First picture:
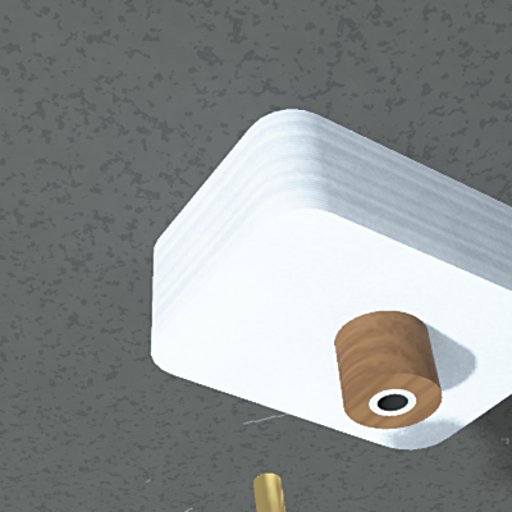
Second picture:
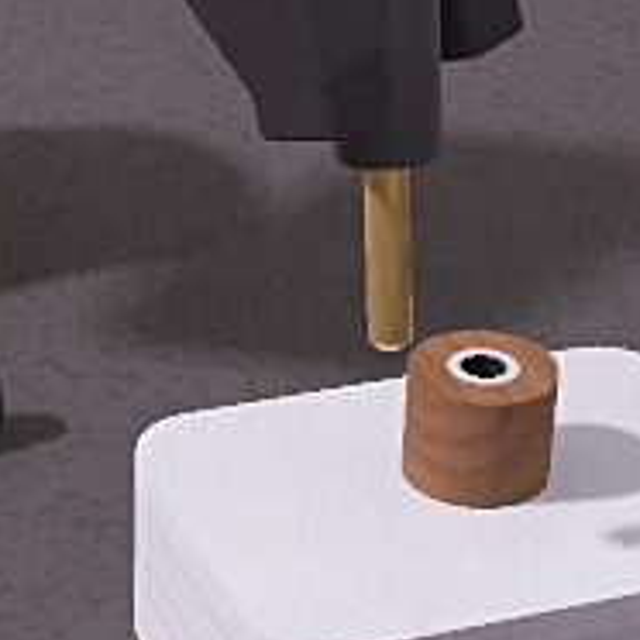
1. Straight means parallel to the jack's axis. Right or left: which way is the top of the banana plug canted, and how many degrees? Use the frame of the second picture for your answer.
Left, 4.9 degrees

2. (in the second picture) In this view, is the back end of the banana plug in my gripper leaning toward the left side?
Yes

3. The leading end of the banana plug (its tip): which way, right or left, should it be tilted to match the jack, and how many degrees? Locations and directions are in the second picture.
Left, 4.9°

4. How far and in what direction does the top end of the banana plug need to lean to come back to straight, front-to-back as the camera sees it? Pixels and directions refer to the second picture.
6.1° toward the camera

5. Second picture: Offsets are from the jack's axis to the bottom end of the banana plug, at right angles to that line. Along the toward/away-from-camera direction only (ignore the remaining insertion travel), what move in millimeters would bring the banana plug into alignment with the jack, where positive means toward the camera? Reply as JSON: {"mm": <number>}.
{"mm": -17.4}

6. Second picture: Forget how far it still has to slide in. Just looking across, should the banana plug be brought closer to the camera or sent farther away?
farther away

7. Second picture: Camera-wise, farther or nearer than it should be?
Nearer

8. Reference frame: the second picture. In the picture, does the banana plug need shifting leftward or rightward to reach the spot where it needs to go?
It needs shifting rightward.

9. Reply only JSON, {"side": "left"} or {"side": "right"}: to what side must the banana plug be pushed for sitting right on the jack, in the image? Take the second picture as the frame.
{"side": "right"}

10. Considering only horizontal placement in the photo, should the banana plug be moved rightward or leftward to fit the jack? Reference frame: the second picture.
It should be moved rightward.
